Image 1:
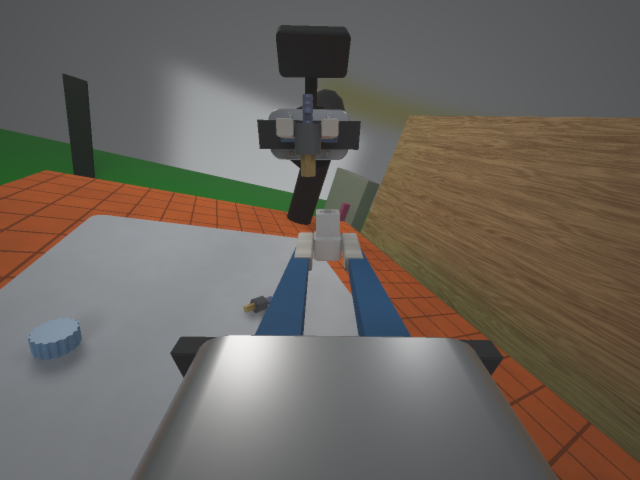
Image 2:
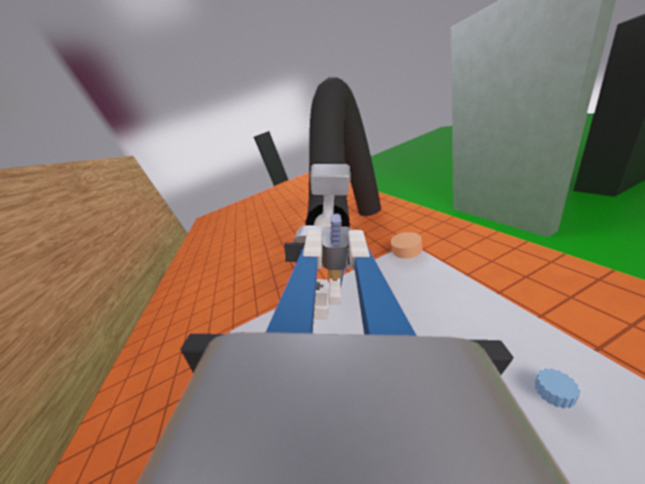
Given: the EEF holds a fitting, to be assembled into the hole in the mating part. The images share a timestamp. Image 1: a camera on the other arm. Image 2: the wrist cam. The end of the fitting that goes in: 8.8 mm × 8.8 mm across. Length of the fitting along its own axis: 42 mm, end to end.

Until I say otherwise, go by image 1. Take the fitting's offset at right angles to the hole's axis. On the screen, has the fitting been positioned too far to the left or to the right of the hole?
It has been positioned too far to the left.

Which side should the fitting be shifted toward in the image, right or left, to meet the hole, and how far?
Right, 12.1 mm

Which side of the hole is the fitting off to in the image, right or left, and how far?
Left, 12.1 mm

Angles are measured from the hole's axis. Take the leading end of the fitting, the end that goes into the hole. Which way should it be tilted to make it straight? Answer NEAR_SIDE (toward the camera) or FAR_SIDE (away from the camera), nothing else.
NEAR_SIDE

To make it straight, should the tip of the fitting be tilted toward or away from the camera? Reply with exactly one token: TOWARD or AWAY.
TOWARD

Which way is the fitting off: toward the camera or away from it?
Away from the camera, 12.0 mm.
